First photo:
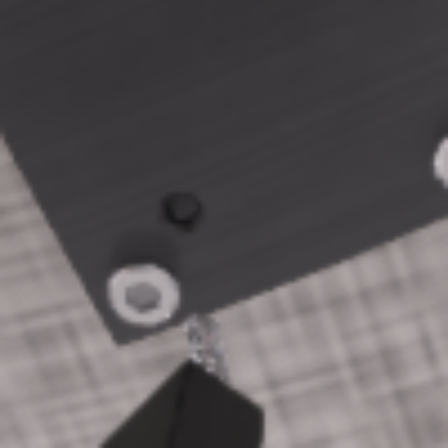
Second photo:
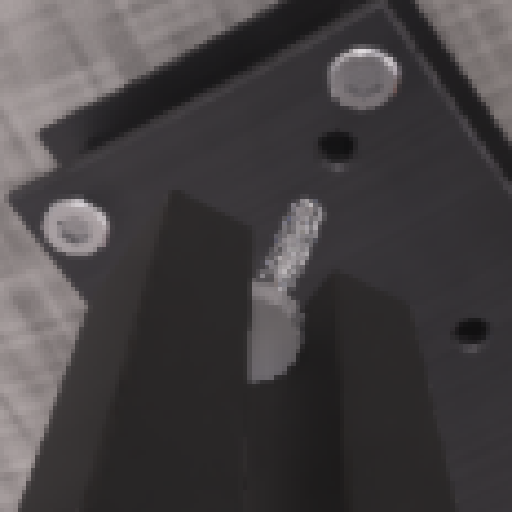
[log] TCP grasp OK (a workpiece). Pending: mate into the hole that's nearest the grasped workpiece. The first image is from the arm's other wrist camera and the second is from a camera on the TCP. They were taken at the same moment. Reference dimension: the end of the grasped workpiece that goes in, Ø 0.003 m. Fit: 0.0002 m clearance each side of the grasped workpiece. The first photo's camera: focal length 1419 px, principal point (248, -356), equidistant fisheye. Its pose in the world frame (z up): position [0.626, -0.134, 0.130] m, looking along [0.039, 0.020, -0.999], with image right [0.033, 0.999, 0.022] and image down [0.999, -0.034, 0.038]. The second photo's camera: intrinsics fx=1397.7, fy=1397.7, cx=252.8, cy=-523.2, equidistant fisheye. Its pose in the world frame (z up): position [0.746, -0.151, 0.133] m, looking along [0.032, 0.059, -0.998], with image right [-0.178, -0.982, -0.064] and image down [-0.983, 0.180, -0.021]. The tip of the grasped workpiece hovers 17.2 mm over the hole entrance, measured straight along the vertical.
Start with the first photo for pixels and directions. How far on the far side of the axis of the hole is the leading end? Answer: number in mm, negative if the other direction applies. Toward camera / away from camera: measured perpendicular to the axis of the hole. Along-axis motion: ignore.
+3
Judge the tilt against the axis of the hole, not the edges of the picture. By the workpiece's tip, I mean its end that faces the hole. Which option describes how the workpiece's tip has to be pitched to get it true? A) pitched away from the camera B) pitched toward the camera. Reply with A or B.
A
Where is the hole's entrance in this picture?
(180, 213)
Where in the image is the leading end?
(201, 325)
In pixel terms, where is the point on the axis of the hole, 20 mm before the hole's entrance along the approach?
(174, 314)
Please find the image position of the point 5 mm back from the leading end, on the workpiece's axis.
(208, 362)
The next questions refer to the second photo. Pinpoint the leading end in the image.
(307, 213)
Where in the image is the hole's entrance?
(337, 151)
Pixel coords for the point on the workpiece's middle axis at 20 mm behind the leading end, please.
(263, 308)
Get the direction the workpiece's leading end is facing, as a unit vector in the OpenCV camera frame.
[0.19, 0.15, 0.97]
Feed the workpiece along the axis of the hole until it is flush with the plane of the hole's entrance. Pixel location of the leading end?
(312, 130)
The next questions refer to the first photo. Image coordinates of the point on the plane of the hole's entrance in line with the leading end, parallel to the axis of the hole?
(203, 237)
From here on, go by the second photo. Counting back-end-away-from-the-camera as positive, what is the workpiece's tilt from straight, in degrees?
-7 degrees
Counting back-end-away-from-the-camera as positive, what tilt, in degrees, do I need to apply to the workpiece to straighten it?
7 degrees
